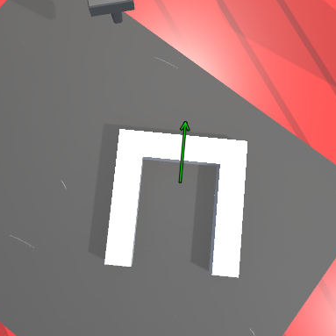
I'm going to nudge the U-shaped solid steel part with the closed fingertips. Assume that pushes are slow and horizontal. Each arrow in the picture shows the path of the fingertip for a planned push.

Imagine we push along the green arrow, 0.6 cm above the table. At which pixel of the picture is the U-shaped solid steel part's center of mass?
(178, 189)

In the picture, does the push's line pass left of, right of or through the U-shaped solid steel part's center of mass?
Through it

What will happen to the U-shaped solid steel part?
It slides along with almost no turn.
